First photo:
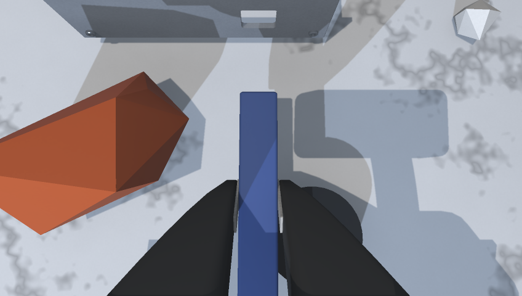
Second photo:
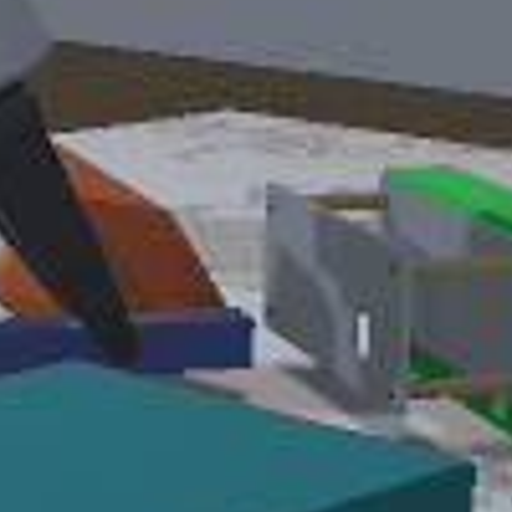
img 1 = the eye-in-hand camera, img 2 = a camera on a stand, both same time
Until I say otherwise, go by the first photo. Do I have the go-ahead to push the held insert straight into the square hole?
Yes. It's lined up and straight, so push it straight in.
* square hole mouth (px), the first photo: [258, 19]
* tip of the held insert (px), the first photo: [258, 96]
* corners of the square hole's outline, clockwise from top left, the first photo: [239, 10], [277, 10], [275, 28], [241, 28]
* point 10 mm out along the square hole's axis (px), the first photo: [258, 44]
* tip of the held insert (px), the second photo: [246, 337]
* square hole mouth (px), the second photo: [359, 330]
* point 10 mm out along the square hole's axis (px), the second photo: [322, 332]
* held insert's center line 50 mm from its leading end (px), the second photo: [53, 348]
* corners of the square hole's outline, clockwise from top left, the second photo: [350, 298], [370, 310], [368, 362], [348, 350]
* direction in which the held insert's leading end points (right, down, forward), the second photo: [0.94, -0.06, 0.34]
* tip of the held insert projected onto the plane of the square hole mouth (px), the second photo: [359, 331]
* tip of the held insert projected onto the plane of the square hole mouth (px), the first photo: [258, 19]
